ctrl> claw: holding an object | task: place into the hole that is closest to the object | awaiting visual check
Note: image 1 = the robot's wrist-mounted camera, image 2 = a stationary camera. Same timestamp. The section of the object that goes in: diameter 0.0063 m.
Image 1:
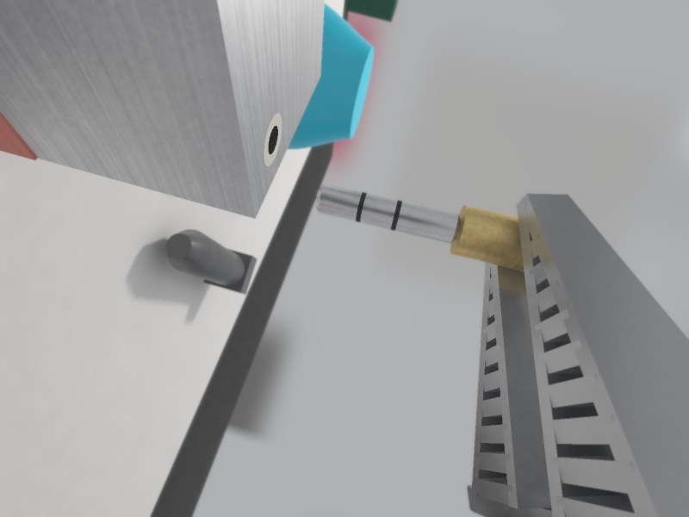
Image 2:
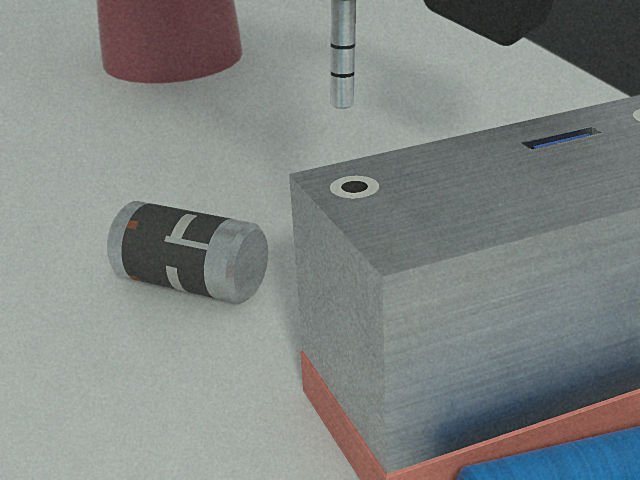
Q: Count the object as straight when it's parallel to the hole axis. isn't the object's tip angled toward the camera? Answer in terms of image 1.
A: no
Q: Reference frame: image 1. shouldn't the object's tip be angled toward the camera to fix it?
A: yes
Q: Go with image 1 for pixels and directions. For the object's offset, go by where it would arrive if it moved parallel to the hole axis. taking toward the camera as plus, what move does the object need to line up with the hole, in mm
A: -13.2 mm
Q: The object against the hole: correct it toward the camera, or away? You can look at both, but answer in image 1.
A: away
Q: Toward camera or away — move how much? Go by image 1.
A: 13.2 mm away from the camera.
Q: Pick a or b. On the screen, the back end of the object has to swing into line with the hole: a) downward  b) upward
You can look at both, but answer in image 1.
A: a
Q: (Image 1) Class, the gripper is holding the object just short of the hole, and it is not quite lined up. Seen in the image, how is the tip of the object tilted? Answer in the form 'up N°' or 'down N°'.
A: down 2°
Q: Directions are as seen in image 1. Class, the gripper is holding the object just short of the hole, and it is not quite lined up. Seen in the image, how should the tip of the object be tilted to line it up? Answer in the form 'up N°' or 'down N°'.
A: up 2°
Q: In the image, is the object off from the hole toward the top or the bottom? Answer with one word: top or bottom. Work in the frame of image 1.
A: bottom
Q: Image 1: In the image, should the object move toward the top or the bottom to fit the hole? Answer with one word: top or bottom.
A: top
